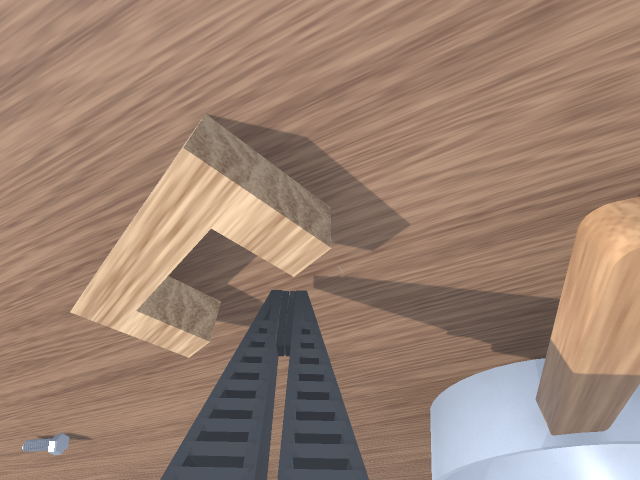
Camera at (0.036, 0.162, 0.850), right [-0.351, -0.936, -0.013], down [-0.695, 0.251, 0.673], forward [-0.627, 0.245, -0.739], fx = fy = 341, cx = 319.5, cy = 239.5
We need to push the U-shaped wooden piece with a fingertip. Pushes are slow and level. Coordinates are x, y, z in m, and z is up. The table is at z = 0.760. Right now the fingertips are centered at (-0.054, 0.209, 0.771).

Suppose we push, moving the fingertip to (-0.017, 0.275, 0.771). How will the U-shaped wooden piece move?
It slides, and turns clockwise by about 30° (seen from above).
